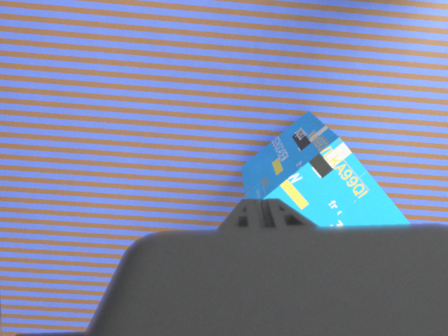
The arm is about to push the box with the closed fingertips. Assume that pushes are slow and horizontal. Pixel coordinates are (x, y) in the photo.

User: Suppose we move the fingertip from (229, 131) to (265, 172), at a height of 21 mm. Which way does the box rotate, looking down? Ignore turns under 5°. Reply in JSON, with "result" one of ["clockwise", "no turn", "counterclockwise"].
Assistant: {"result": "counterclockwise"}
